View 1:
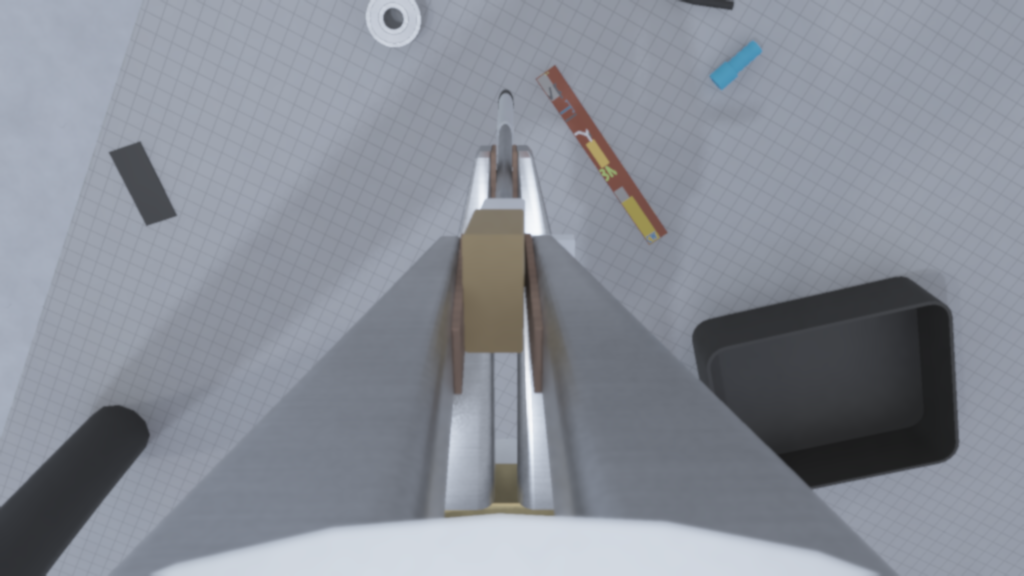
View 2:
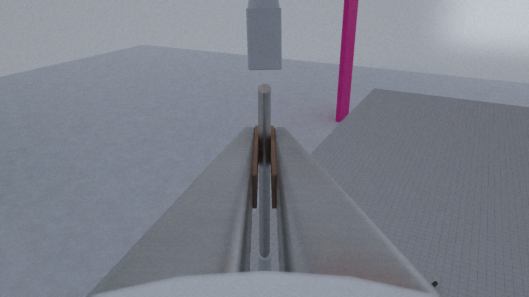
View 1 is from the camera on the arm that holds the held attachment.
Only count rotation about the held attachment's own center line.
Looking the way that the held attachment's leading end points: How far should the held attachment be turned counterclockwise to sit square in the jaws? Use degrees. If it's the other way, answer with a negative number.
0
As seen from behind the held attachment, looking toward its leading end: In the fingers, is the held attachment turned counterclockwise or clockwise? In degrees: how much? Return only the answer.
0°
